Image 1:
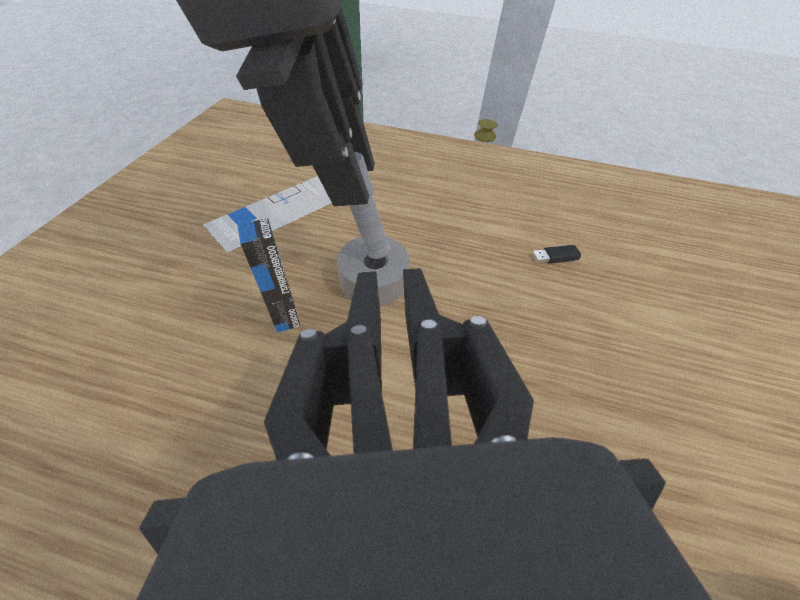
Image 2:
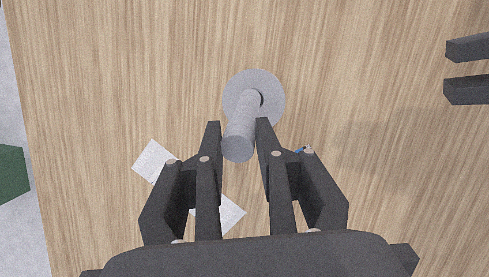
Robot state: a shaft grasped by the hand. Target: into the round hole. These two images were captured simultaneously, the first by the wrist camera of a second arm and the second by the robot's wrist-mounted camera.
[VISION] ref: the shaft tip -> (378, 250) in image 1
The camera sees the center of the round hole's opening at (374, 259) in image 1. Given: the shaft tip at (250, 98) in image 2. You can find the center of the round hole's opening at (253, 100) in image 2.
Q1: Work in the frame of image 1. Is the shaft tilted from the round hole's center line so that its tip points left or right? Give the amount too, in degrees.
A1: 15° right

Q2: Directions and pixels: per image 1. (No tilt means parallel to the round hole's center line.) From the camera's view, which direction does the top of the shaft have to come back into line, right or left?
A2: Right

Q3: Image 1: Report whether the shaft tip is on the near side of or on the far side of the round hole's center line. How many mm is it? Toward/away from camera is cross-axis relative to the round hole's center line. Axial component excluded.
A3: 1.1 mm to the far side

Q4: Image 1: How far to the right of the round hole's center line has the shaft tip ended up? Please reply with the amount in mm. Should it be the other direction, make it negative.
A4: 3.3

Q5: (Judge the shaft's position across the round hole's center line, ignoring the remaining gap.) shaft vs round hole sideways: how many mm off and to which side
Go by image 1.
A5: 3.3 mm, right
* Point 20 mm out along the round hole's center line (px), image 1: (374, 240)
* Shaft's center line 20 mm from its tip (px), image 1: (371, 231)
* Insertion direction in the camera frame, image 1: [-0.04, 0.62, 0.78]
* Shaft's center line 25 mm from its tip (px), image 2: (247, 111)
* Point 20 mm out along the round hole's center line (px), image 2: (251, 104)
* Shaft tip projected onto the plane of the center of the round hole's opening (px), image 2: (251, 97)
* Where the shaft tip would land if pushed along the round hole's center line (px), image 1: (378, 258)

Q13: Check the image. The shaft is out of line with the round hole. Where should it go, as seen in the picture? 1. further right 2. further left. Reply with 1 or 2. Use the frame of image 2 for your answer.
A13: 1

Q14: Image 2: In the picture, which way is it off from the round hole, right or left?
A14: left
